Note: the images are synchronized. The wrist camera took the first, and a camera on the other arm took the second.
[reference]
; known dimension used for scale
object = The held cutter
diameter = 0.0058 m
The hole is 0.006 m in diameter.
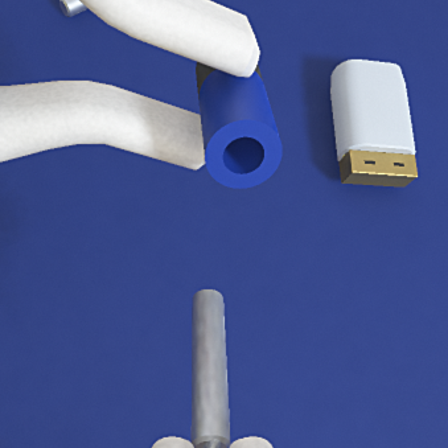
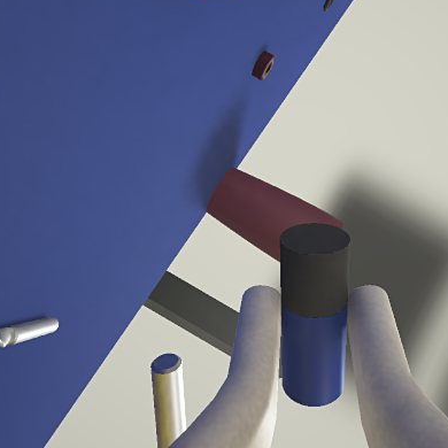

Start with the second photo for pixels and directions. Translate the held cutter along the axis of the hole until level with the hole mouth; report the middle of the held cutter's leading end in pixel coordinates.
[165, 355]

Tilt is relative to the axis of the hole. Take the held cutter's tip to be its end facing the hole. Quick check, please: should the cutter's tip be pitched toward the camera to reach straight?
Yes

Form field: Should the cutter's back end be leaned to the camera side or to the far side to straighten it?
The back end should be leaned 2° to the far side.

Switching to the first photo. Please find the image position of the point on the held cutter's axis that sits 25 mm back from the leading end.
[210, 419]

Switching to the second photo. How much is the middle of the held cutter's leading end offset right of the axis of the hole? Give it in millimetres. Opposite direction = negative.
-27

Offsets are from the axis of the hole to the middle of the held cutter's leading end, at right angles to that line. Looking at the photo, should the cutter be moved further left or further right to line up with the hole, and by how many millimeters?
Further right, 27 mm

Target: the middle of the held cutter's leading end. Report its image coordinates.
[166, 361]

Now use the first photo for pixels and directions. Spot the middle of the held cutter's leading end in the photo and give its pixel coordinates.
[207, 297]

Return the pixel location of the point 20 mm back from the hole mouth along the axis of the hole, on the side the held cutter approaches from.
[262, 249]

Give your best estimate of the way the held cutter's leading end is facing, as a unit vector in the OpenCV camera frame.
[-0.01, -0.75, 0.66]

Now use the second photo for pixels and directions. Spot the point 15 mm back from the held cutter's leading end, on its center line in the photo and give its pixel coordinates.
[170, 423]

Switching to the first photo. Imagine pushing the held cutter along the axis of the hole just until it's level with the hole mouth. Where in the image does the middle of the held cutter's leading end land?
[207, 292]

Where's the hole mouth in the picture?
[243, 156]

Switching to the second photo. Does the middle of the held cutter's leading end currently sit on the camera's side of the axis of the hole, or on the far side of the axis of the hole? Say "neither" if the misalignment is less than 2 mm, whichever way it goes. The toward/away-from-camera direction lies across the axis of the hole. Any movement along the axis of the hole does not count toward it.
Far side

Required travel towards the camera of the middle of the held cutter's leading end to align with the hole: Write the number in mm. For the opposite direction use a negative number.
11

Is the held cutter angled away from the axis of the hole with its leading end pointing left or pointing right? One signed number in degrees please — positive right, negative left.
1

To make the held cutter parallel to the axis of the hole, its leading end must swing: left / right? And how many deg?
Left, 1°

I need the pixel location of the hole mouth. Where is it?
[313, 381]
